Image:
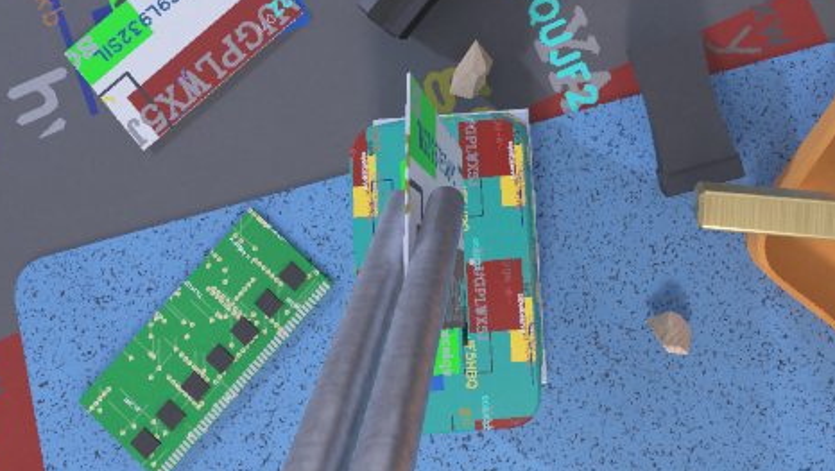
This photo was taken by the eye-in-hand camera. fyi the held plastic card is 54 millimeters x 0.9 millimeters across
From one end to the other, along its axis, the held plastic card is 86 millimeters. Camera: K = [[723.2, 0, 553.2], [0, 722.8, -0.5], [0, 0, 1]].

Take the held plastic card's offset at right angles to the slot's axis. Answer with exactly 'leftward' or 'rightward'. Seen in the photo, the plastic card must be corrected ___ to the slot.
leftward

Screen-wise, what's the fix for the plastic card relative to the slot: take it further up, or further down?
Take it further down on the screen.

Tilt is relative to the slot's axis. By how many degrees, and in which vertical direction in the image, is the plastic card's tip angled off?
16.9° down

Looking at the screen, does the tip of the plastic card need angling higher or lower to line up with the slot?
Higher

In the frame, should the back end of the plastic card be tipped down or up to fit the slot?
down
